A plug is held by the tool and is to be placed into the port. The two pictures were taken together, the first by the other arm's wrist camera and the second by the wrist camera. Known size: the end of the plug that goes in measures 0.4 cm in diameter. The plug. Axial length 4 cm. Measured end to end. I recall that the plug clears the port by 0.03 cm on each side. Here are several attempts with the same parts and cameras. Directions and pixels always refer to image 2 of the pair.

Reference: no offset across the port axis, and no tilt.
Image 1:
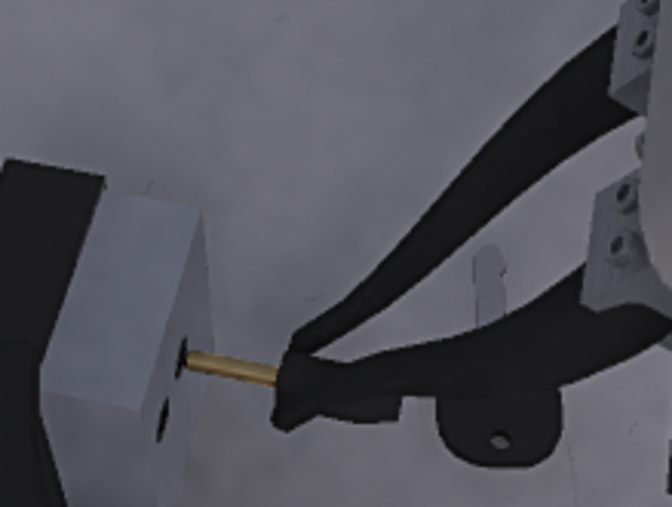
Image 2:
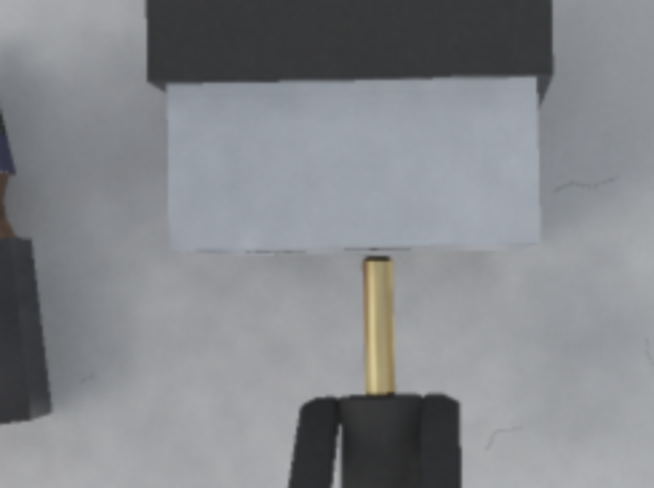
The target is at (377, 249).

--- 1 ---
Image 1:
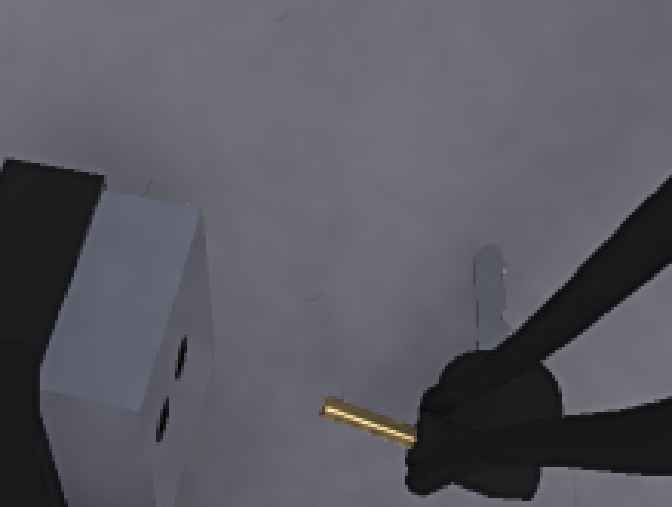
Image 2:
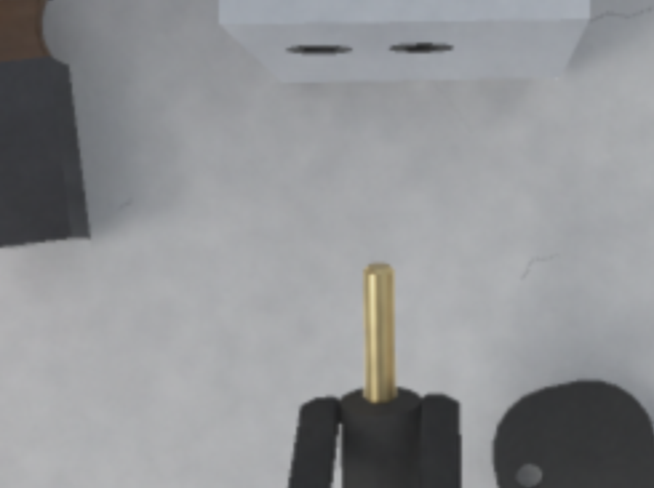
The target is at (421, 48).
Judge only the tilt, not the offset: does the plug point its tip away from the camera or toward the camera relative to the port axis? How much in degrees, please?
15.9° toward

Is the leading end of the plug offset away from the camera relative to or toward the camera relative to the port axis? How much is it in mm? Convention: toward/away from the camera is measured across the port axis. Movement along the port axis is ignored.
4 mm toward

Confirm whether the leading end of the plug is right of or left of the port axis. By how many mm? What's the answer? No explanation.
6 mm left

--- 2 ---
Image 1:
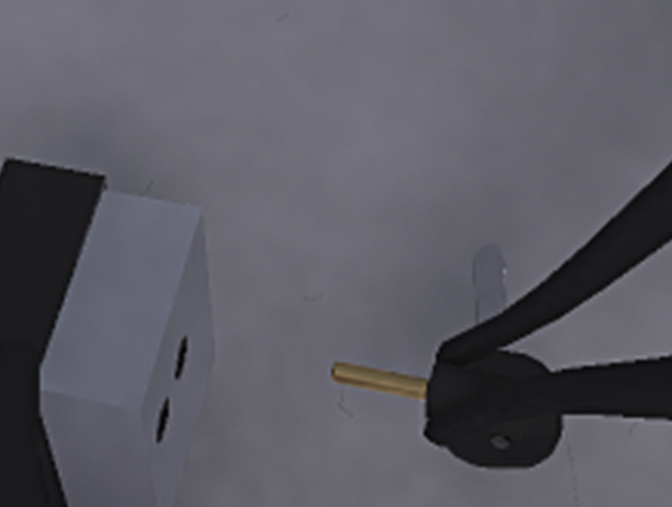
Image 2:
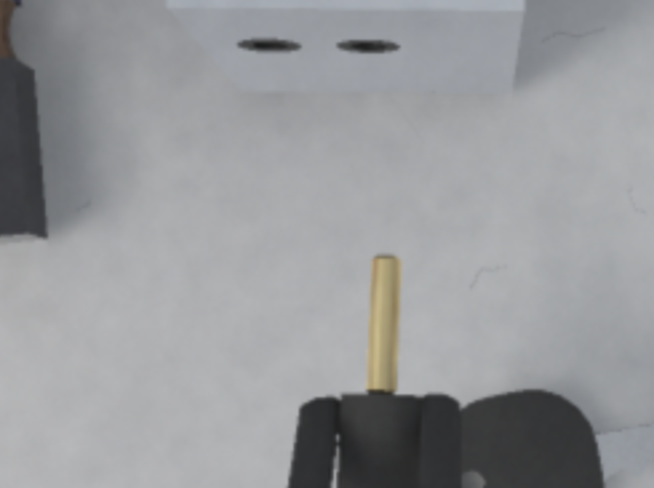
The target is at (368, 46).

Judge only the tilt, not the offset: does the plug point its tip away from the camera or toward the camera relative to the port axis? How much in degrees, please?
3.1° away

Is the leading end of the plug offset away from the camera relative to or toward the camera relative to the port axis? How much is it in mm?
2 mm toward

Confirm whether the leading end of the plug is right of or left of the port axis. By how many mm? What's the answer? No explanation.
3 mm right
